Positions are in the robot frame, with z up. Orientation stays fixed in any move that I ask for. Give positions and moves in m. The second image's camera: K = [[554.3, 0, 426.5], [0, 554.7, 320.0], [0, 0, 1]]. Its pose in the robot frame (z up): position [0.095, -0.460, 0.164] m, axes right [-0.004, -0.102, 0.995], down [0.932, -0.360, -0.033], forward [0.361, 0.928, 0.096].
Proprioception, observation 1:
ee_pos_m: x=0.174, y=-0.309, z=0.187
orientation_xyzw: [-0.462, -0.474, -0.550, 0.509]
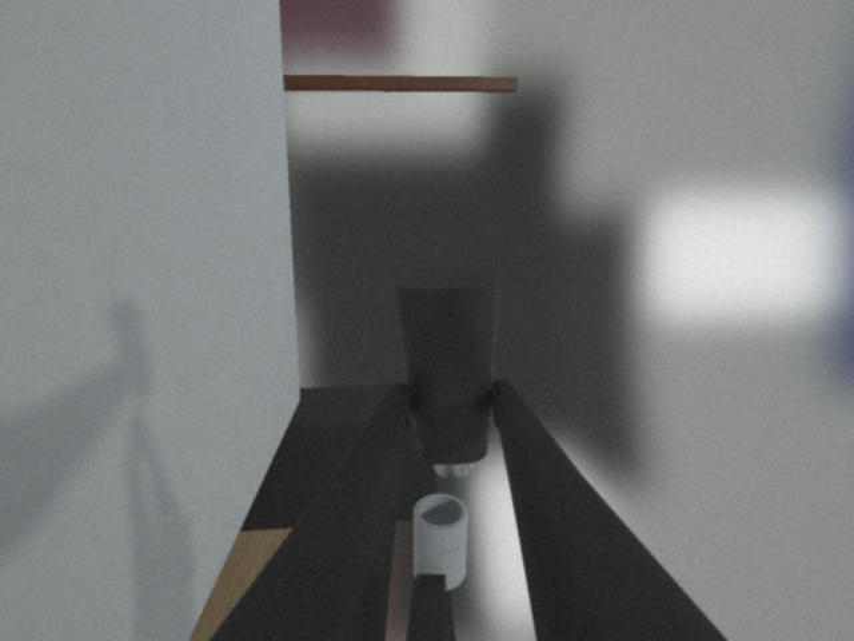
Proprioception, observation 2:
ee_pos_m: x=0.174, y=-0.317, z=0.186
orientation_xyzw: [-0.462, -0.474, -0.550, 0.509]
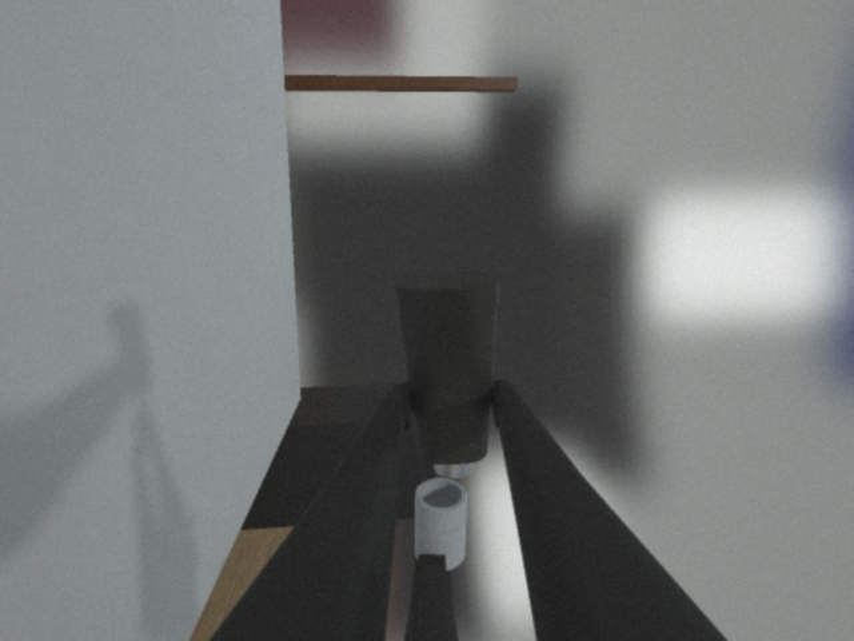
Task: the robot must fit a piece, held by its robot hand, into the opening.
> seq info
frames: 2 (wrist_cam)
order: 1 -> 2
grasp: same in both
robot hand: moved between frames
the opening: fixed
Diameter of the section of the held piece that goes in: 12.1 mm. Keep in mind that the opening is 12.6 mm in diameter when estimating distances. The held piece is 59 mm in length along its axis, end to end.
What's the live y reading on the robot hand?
-0.317
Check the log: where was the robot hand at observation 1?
x=0.174, y=-0.309, z=0.187
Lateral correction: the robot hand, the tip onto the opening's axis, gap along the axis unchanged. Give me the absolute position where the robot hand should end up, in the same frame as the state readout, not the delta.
x=0.174, y=-0.320, z=0.182
